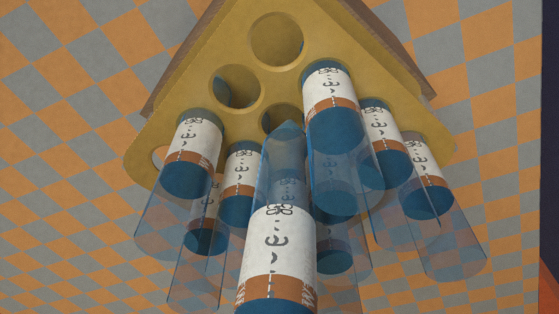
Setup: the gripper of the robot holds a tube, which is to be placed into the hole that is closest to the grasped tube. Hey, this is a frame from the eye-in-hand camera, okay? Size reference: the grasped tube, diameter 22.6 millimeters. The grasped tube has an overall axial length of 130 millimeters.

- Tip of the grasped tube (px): (290, 124)
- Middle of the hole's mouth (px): (283, 124)
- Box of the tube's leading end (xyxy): [284, 119, 295, 129]
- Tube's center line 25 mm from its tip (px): (287, 155)
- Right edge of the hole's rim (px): (306, 124)
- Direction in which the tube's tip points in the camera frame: [0.06, -0.61, 0.79]
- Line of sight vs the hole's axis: 34°
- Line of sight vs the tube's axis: 33°
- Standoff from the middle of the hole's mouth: 7.1 mm
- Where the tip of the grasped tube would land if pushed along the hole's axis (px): (289, 116)
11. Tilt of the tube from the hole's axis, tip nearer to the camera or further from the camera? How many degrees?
1° further
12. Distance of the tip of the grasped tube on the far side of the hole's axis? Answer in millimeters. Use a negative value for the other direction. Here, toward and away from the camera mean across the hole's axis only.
-4.9
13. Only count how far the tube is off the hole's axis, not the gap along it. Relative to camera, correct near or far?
Far
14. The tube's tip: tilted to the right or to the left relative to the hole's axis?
Right
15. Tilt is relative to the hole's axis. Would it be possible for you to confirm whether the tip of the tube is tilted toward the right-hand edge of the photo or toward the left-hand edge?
It is tilted toward the right-hand edge.
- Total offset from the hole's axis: 5.8 mm
